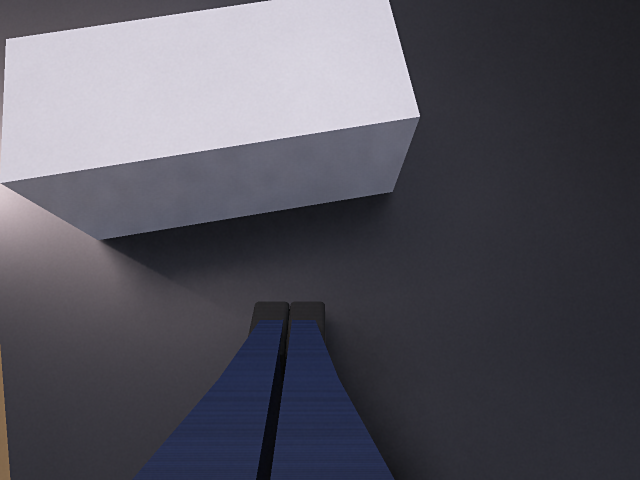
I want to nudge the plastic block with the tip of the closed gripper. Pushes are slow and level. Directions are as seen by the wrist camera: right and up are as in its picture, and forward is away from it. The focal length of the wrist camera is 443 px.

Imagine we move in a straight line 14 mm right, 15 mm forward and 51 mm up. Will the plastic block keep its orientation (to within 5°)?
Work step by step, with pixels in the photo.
The push goes from (290, 316) to (336, 148).
In the photo, it goes mostly up.
The center of mass is at (225, 125). Projected to the push's height, it's at (237, 154).
The push's line passes right of the center of mass.
Pushing up, right of the center of mass, turns it counterclockwise.
Answer: No

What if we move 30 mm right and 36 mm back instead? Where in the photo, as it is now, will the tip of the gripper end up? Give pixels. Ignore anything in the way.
(429, 347)

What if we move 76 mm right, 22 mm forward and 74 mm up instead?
(523, 82)

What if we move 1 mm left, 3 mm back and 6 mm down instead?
(288, 339)
